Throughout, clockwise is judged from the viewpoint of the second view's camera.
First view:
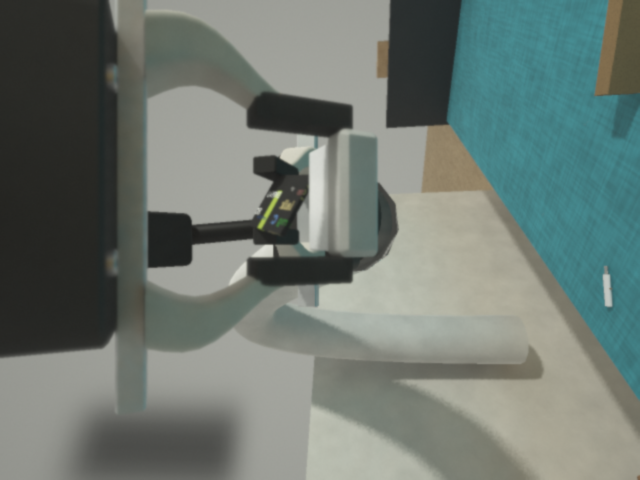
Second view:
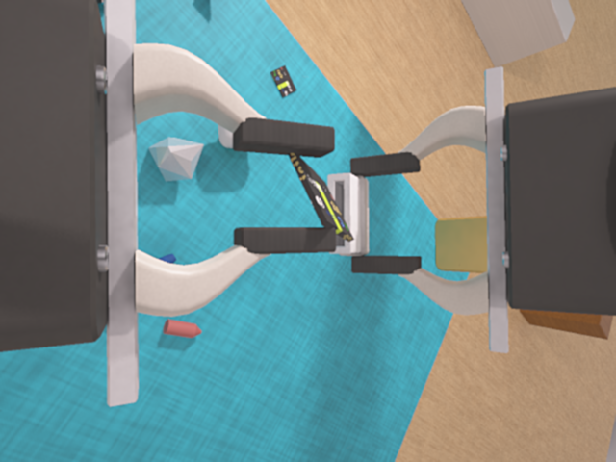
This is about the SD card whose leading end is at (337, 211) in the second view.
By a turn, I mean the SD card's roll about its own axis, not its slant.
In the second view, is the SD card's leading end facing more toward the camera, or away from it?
Away

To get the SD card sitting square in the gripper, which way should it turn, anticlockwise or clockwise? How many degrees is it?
Clockwise, 28 degrees

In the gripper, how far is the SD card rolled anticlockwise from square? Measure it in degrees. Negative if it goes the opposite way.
28
